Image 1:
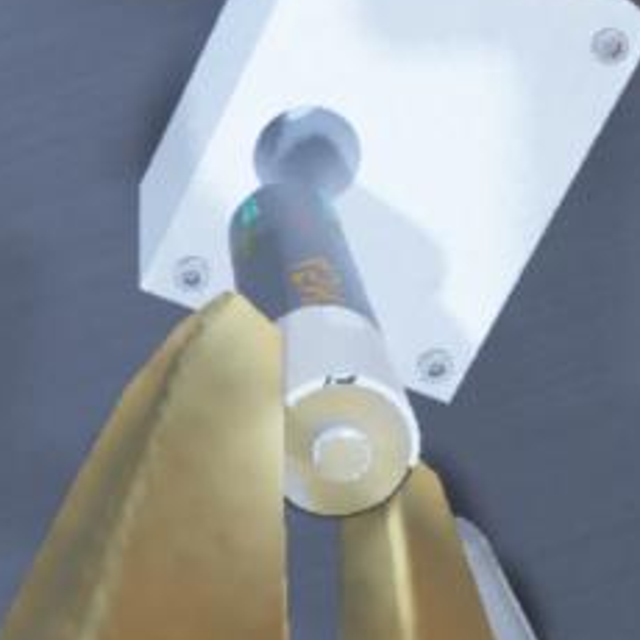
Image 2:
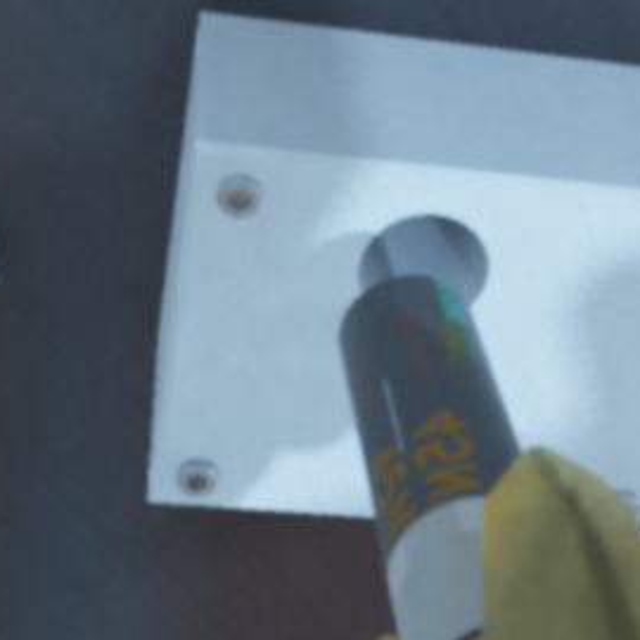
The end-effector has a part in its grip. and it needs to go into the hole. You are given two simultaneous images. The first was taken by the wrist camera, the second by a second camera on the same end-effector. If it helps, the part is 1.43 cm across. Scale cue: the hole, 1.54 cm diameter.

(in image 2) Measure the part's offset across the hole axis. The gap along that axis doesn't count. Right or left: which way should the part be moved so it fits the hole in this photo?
right
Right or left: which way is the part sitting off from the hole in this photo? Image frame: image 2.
left
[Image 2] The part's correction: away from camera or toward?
Away from the camera.
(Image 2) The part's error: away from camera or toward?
Toward the camera.
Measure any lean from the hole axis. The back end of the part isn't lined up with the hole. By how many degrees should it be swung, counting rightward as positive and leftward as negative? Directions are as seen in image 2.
-3.2°
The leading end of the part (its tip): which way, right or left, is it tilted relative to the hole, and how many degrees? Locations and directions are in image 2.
Left, 3.2°
